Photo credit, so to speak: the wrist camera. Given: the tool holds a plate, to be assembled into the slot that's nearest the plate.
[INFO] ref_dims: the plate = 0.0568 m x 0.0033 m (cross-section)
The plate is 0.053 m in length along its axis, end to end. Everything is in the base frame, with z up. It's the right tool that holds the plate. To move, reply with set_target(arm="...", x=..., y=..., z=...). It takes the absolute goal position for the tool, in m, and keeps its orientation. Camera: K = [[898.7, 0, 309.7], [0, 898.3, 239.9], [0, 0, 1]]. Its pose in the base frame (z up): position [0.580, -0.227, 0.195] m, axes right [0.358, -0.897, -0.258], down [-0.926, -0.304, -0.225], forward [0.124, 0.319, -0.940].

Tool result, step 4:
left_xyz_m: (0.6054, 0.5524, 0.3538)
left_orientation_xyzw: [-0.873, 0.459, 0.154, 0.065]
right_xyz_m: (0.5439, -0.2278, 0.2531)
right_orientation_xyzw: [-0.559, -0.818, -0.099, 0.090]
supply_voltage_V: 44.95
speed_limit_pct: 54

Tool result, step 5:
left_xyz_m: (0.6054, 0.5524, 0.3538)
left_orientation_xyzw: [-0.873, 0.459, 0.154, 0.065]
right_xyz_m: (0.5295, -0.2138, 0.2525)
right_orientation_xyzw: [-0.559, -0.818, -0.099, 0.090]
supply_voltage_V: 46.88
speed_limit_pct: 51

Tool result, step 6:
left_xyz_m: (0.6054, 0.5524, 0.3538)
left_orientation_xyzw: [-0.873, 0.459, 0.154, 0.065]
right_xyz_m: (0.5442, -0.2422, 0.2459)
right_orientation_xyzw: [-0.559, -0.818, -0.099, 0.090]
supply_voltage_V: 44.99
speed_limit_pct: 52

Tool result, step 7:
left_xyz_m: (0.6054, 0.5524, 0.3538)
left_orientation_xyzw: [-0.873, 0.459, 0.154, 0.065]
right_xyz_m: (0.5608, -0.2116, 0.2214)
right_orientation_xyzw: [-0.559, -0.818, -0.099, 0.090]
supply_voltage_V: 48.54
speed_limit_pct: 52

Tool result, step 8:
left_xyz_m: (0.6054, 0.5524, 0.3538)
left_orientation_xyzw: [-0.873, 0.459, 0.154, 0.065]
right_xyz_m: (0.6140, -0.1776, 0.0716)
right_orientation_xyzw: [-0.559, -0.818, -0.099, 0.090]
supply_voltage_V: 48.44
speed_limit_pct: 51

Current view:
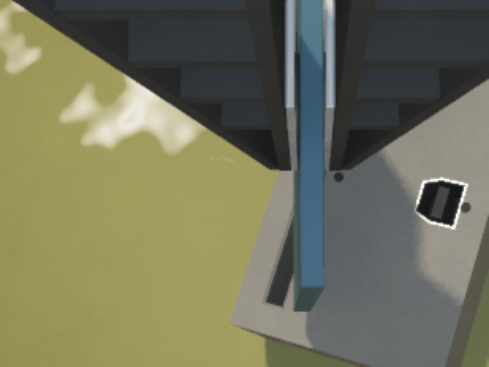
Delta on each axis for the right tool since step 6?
(0.0698, 0.0646, -0.1743)
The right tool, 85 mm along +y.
set_target(arm="right", x=0.6140, y=-0.0926, z=0.0716)
